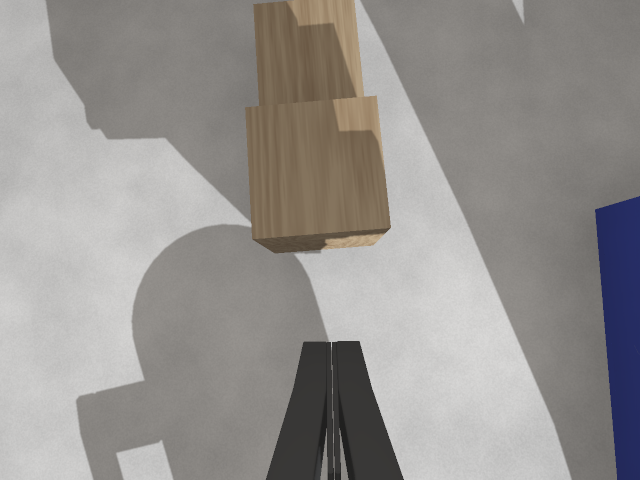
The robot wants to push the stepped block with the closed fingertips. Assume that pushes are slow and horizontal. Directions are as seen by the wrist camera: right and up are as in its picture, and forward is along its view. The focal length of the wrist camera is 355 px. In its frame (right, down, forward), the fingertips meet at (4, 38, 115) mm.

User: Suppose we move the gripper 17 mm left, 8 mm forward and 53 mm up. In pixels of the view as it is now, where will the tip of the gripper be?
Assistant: (283, 197)

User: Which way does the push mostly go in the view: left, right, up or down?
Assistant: up

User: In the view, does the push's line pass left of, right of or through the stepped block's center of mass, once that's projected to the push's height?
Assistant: Left of it

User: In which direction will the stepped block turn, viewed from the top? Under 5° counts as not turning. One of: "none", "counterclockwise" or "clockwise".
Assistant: clockwise

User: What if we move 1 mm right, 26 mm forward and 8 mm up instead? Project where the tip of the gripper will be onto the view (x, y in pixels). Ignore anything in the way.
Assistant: (333, 315)

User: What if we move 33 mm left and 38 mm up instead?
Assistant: (230, 242)
